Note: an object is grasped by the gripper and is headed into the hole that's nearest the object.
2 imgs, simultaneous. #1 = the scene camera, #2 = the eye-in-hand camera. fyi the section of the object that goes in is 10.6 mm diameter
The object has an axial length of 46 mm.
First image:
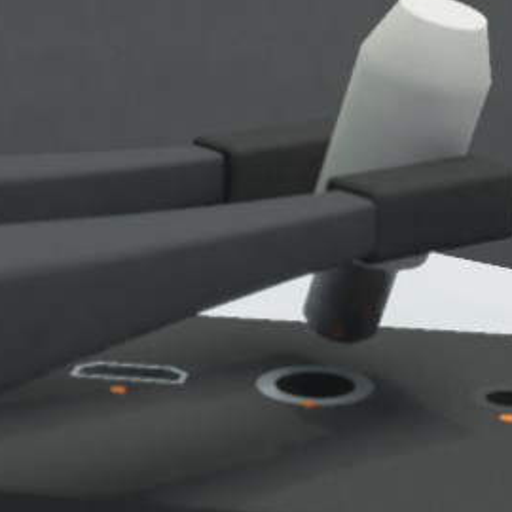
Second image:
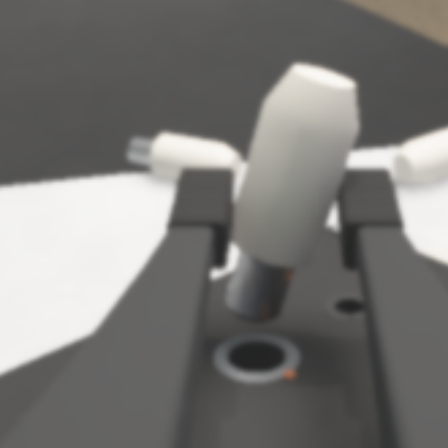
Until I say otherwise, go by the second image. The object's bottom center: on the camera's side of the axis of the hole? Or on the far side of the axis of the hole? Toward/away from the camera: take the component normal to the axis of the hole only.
Far side
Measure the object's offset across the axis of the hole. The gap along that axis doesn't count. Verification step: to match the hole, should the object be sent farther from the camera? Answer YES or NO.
NO
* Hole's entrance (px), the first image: (315, 385)
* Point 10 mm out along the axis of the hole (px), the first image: (317, 315)
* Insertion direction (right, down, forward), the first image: [0.02, 0.93, 0.36]
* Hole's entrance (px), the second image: (256, 357)
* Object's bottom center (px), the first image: (336, 329)
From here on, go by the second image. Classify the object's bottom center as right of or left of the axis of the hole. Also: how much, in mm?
Left, 0.9 mm
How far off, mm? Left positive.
0.9 mm
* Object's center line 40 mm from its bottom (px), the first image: (428, 55)
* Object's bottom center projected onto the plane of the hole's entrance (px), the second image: (251, 344)
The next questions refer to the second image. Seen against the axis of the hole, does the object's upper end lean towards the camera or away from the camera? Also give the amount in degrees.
Away, 4 degrees
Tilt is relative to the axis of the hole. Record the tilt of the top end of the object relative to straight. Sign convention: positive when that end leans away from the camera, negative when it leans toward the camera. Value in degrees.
4°
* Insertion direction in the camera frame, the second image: [0.00, 0.92, 0.39]
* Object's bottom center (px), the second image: (250, 313)
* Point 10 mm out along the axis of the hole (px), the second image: (255, 310)
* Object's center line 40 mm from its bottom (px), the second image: (313, 109)
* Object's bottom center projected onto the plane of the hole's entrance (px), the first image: (334, 377)
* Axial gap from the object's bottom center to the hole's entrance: 6.9 mm
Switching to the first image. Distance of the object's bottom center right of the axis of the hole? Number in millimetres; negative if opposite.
2.6
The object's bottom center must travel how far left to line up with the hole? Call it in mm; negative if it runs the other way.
2.6
